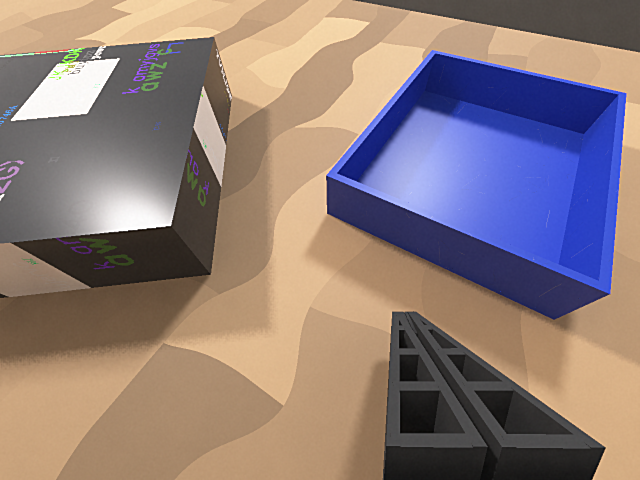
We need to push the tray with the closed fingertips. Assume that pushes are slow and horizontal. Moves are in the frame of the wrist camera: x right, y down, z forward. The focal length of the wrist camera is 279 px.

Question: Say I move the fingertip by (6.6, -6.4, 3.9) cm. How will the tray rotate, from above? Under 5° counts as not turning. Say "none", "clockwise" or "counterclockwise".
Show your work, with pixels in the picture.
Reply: The push goes from (403, 320) to (497, 189).
In the picture, it goes mostly up.
The center of mass is at (474, 160). Projected to the push's height, it's at (477, 154).
The push's line passes right of the center of mass.
Pushing up, right of the center of mass, turns it counterclockwise.
Answer: counterclockwise

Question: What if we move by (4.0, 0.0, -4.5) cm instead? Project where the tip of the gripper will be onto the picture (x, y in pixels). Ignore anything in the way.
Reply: (601, 369)

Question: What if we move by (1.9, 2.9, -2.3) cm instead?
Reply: (477, 422)

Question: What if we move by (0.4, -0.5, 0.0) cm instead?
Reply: (413, 309)
